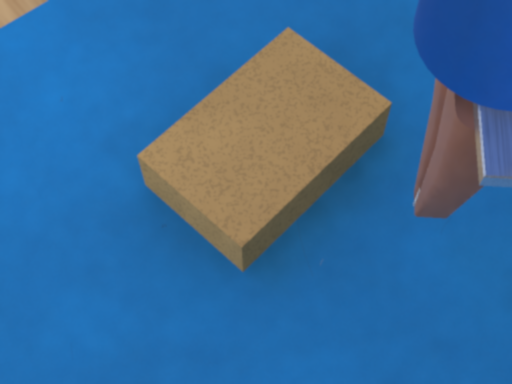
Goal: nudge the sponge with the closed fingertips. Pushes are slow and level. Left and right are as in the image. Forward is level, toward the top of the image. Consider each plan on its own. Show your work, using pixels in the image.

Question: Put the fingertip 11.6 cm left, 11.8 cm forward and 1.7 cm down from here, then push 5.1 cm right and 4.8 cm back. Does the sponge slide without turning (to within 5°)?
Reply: Center of mass: [266, 144]
Path: [191, 28] to [284, 100]
Looking along the push, its line passes 2.7 cm left of the center of mass.
Pushing on the left turns it clockwise.
Answer: No.

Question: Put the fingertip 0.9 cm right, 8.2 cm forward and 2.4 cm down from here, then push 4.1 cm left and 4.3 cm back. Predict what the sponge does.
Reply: Center of mass: [266, 144]
Path: [421, 89] to [349, 159]
Looking along the push, its line passes 3.4 cm left of the center of mass.
Pushing on the left turns it clockwise.
Answer: It slides, and turns clockwise by about 20° (seen from above).
